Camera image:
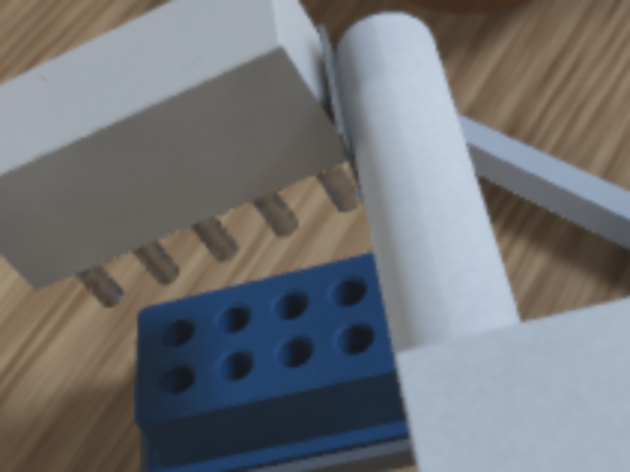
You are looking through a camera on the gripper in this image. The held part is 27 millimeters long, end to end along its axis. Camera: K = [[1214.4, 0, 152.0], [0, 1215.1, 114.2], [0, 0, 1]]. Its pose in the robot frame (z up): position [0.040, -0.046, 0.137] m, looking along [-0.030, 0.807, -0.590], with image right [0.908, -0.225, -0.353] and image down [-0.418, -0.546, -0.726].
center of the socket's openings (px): [291, 327]
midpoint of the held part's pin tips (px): [225, 227]
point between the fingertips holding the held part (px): [152, 116]
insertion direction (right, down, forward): [0.35, 0.73, 0.59]
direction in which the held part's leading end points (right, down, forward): [0.51, 0.67, 0.55]
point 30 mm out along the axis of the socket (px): [218, 168]
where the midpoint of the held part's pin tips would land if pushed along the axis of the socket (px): [275, 335]
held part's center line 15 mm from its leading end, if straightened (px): [183, 140]
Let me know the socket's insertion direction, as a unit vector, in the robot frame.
[0.00, 0.00, -1.00]
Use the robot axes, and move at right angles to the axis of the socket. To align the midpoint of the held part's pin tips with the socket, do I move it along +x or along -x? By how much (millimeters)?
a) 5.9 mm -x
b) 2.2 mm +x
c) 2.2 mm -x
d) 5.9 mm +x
b
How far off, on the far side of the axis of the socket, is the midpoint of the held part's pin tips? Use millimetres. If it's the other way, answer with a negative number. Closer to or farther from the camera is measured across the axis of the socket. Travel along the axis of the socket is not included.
-0.1
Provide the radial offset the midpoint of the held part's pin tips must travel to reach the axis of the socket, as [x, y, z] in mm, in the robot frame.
[2.2, 0.1, 0.0]
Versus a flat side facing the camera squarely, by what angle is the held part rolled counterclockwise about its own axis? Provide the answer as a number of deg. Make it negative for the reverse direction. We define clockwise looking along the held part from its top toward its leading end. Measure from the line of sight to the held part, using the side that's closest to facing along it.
-23
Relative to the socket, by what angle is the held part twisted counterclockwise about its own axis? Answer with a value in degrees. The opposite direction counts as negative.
1
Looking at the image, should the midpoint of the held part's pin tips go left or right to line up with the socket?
right
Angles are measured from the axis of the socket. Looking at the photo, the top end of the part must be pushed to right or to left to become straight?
right
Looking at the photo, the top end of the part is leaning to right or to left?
left
